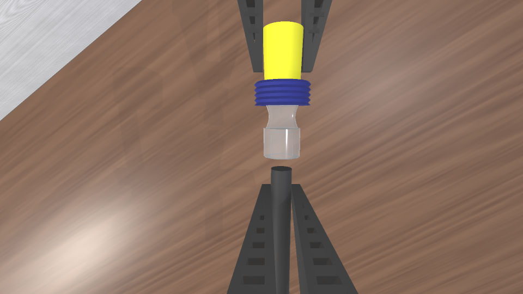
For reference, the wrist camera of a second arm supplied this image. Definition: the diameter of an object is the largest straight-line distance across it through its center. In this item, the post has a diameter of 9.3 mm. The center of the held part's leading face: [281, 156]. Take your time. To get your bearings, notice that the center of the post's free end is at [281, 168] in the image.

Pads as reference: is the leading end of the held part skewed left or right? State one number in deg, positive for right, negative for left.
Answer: 0
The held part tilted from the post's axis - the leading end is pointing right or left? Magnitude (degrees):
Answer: 0°
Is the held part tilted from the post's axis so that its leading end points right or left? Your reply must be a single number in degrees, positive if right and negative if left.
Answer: 0
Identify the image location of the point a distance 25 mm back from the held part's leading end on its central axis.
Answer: [282, 98]
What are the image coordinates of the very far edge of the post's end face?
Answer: [281, 166]
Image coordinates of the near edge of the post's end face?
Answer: [281, 171]
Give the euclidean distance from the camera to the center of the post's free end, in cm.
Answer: 10.1 cm
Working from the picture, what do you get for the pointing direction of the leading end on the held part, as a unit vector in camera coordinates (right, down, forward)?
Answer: [0.00, 0.99, 0.15]
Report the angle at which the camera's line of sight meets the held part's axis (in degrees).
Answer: 79
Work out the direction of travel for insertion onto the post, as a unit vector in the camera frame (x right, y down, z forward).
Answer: [0.00, 0.99, 0.15]
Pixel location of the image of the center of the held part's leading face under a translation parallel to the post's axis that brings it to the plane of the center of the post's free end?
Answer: [281, 168]
